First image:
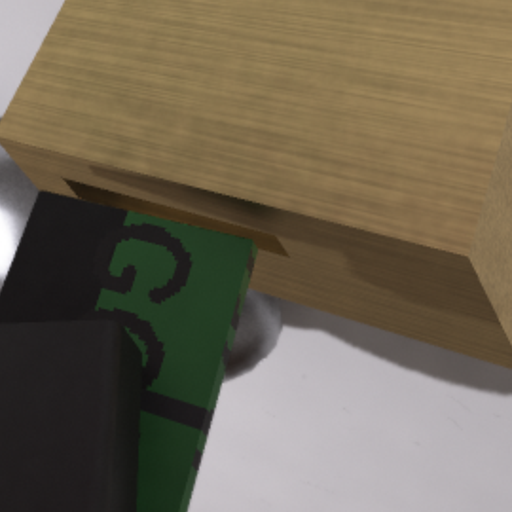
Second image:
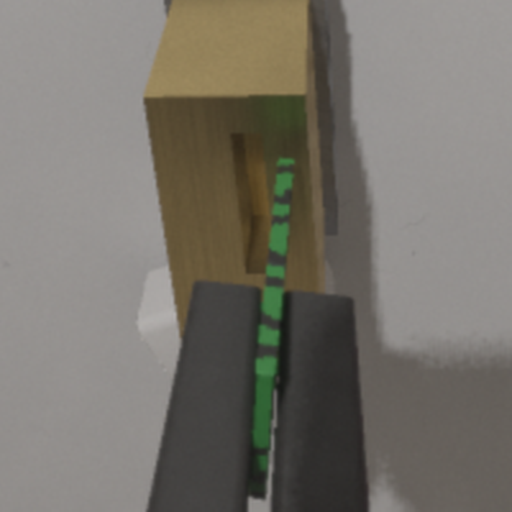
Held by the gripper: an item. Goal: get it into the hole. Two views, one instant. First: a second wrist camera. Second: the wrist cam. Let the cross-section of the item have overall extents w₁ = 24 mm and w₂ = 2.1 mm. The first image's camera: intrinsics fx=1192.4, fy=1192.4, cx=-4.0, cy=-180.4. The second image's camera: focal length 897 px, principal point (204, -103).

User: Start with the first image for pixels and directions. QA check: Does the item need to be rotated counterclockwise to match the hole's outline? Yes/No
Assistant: Yes

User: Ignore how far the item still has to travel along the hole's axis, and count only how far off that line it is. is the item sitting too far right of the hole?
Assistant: no

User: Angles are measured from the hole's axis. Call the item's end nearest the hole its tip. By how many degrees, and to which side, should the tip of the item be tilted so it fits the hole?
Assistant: 5° to the right

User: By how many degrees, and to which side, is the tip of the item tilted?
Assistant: 5° to the left

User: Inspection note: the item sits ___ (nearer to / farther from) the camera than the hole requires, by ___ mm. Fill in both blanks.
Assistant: Nearer to, 3.7 mm

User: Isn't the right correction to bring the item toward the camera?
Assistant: No

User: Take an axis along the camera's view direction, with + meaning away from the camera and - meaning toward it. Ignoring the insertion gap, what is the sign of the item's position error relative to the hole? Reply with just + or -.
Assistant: -
